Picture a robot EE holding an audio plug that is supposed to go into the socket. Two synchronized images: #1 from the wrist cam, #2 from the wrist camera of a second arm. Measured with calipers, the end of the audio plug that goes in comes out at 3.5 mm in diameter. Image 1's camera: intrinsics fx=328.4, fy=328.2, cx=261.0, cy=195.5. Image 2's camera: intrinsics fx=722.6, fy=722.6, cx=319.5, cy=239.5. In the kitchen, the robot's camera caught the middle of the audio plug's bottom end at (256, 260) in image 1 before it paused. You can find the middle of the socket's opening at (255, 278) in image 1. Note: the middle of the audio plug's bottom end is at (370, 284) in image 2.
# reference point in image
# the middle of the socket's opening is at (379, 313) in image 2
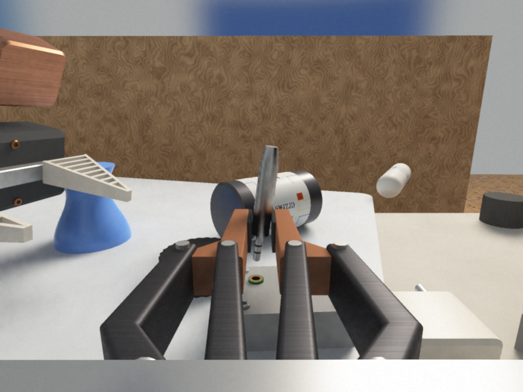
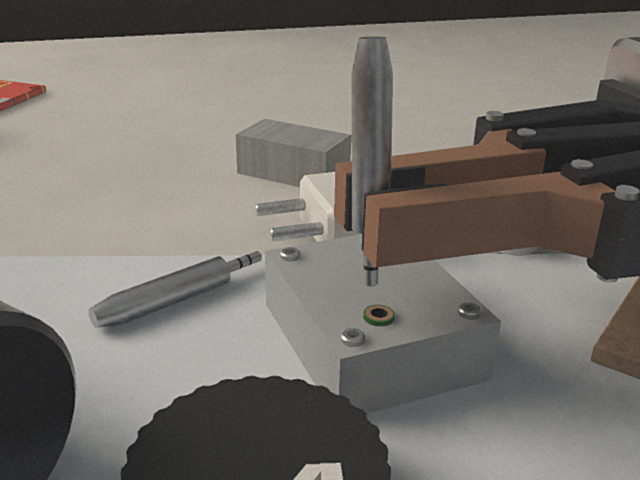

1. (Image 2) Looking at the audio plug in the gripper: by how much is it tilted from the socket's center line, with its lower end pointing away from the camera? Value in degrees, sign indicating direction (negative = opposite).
-7
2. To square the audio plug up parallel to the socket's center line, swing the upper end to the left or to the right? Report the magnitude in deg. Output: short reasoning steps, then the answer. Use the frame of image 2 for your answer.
Lower end at (370, 284)
50 mm back along its center line: (372, 65)
If it were straight, that would be at (384, 71)
The difference has a component of 12.5 px to the left
At about 4.9 px/mm, that's 12.5 / 4.9 = 2.6 mm
Its upper end leans asin(2.6 / 50) = 3° that way, so its lower end points to the right
So: Right, 3°
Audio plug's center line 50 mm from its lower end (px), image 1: (269, 158)
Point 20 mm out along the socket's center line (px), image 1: (255, 240)
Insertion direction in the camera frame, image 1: [0.00, 0.97, 0.25]
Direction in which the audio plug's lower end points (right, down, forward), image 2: [0.02, 0.93, 0.36]
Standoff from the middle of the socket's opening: 8.4 mm
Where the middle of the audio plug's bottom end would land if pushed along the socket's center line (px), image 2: (369, 314)
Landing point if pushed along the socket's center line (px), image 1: (256, 275)
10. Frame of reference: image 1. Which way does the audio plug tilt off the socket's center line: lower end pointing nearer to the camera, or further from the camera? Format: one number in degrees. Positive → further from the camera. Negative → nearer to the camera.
0
